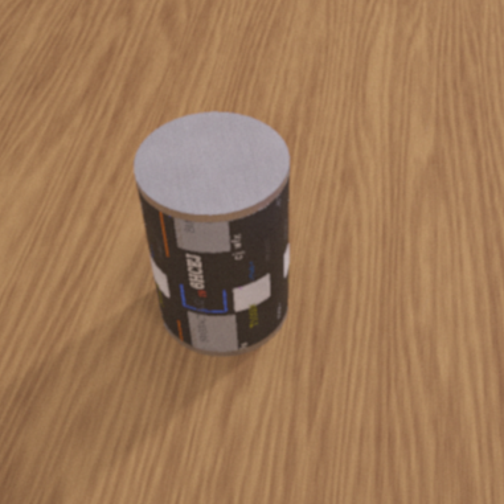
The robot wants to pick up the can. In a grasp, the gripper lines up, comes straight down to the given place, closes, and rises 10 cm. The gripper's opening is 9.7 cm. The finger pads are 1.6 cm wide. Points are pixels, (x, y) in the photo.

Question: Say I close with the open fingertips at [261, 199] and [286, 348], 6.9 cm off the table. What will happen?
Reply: A finger hits the can on the way in.
